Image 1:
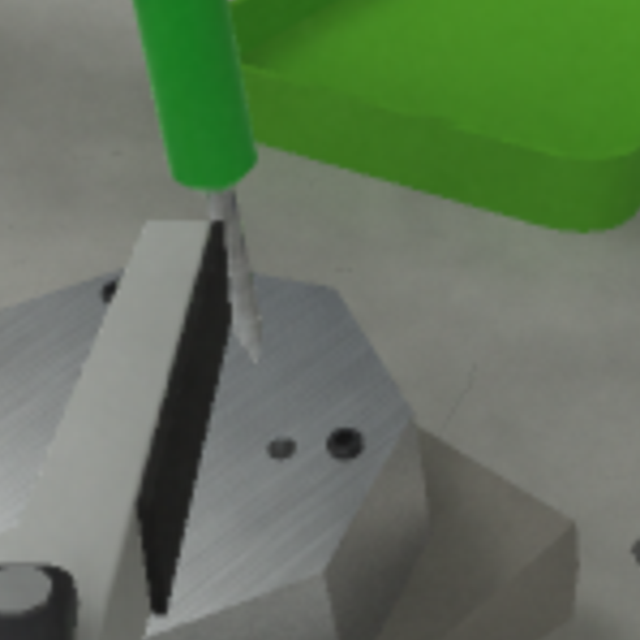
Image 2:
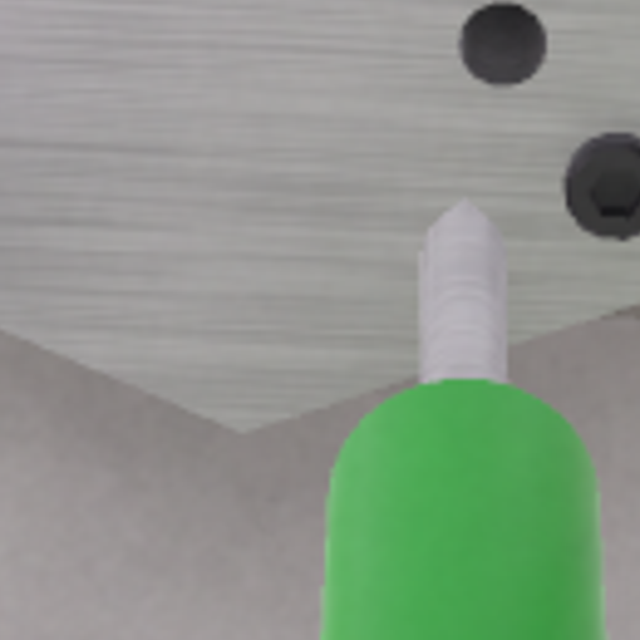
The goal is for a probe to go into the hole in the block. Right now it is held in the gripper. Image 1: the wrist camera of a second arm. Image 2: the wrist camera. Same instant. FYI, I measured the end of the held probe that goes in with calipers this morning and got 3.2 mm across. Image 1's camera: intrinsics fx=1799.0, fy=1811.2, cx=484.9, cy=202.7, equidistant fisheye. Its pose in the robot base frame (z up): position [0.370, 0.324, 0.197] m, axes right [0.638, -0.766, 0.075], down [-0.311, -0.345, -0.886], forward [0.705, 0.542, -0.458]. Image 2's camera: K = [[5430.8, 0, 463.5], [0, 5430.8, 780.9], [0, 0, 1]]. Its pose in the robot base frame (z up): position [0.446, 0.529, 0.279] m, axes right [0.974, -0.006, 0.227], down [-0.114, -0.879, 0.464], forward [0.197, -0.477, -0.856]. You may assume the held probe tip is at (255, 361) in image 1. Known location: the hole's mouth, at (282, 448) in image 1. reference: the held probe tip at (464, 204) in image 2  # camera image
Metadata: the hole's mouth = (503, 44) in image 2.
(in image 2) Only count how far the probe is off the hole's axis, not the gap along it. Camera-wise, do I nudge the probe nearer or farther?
nearer
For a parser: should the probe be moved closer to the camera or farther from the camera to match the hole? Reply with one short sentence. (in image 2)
It should be moved closer to the camera.
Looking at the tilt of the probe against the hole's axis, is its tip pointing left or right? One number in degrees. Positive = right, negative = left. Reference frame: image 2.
0
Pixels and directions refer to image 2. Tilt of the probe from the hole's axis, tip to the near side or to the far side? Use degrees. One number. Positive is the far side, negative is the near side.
0
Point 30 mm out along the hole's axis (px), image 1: (240, 252)
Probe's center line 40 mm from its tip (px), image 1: (193, 63)
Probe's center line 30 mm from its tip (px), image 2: (464, 530)
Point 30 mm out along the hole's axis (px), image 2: (508, 326)
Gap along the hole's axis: 15.8 mm
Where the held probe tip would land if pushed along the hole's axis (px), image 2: (464, 64)
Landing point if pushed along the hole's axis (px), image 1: (277, 459)
